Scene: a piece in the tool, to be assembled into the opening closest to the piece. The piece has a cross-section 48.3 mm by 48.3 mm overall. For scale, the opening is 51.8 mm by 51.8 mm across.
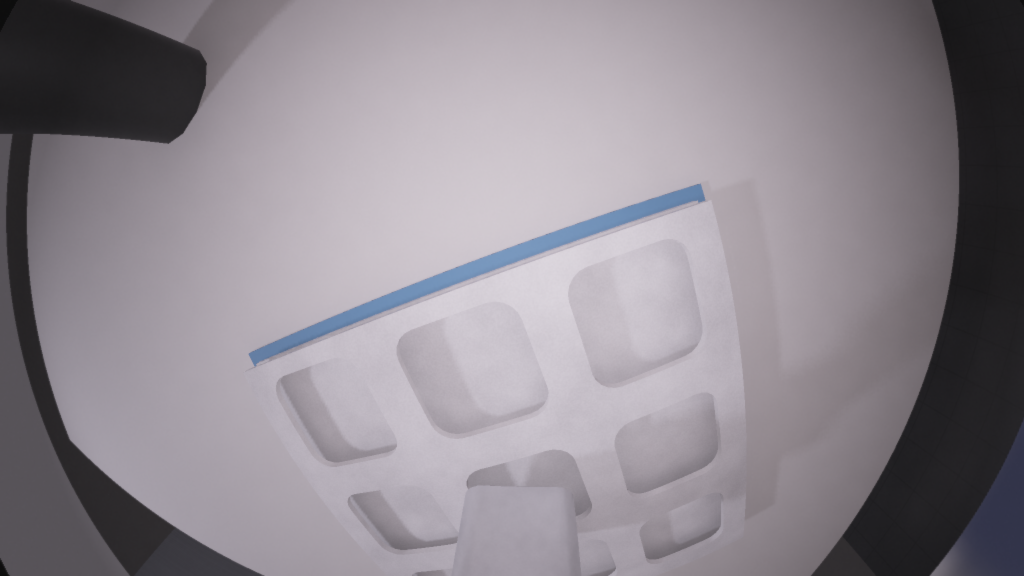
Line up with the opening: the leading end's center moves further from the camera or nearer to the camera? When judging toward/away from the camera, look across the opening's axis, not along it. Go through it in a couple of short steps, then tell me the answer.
Leading end at [519, 515], opening at [531, 498]
Gap along the axis ≈ 5.4 mm
Pushed straight in, it lands at [519, 507]
Its miss has a component of 8.8 px further from the camera
Scale that way ≈ 1.39 px/mm
Offset = 8.8 / 1.39 = 6.3 mm
Final answer: Nearer

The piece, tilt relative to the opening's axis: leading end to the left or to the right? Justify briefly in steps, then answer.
Leading end at [519, 515]
30 mm back along its center line: [517, 569]
If it were straight, that would be at [520, 564]
The difference has a component of 3.5 px to the left
At about 2.42 px/mm, that's 3.5 / 2.42 = 1.4 mm
Its back end leans asin(1.4 / 30) = 3° that way, so its leading end points to the right
Final answer: Right

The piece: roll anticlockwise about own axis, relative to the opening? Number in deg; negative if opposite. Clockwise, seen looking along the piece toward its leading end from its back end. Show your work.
Across its leading end, its midline runs from [470, 513] to [568, 515]
Matched to the opening, that would run from [474, 522] to [567, 506]
So it's rolled about 20° clockwise
Final answer: -20

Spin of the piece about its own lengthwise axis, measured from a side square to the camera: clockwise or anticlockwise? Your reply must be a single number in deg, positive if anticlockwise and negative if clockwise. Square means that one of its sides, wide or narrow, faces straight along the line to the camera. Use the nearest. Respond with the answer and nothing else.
1

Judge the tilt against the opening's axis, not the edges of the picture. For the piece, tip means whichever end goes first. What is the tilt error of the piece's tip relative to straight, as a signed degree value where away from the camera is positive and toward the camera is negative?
-8°

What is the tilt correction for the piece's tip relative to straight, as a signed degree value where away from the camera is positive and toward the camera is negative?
+8°

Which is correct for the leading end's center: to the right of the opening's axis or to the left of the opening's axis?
Left

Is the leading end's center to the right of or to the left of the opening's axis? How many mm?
Left, 6.2 mm
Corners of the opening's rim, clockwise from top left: [458, 474], [568, 443], [596, 515], [500, 540]
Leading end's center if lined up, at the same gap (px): [532, 506]
